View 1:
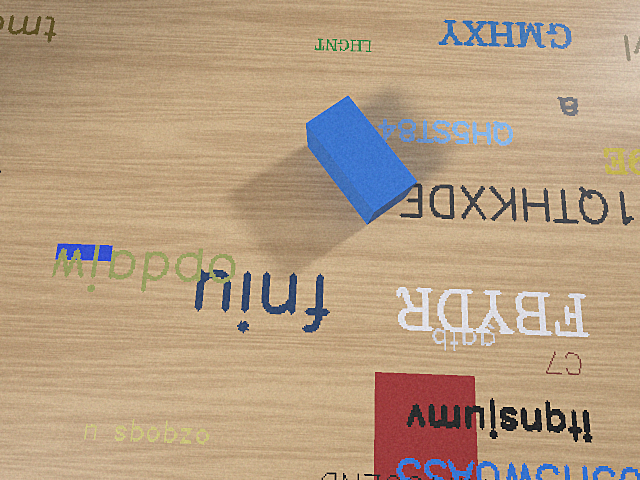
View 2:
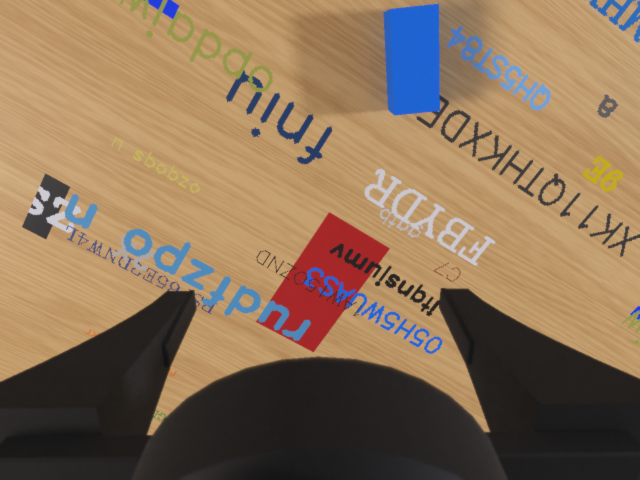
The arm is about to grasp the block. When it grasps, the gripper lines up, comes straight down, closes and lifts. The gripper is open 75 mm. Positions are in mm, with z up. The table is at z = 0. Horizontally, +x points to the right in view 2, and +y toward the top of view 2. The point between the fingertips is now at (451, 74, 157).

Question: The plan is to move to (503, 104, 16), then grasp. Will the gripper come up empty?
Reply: Yes

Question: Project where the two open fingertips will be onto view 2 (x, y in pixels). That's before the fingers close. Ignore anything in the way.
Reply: (343, 130) and (478, 129)

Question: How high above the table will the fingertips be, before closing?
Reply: 16 mm
